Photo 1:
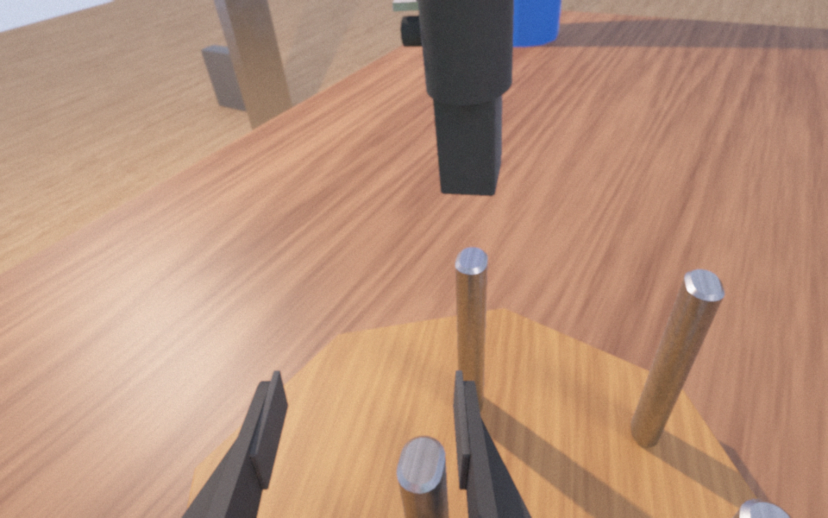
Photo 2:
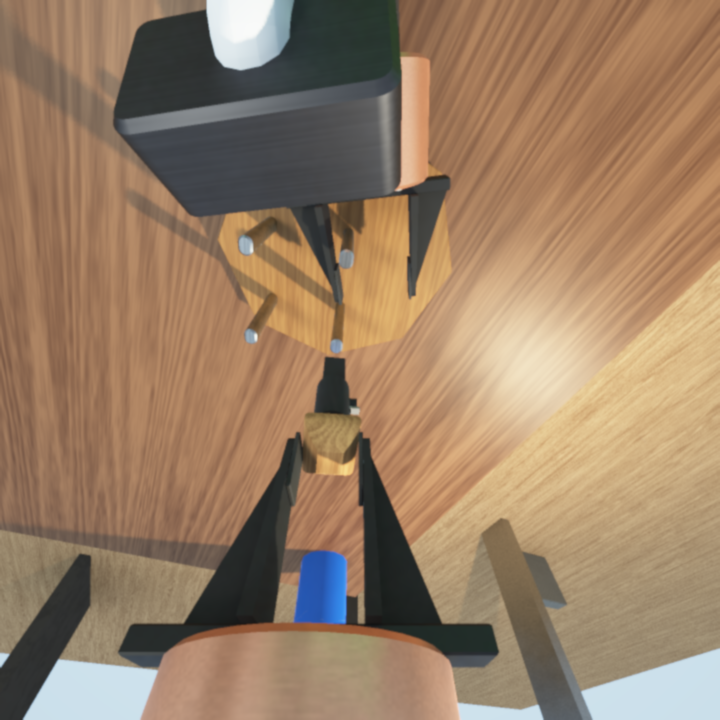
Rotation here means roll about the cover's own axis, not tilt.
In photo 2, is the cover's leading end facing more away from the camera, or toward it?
Away
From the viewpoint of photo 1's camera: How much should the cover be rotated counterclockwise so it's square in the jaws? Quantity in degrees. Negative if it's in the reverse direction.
7
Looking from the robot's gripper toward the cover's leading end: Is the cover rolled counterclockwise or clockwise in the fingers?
Clockwise
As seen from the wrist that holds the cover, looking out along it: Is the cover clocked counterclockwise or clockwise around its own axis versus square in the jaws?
Clockwise
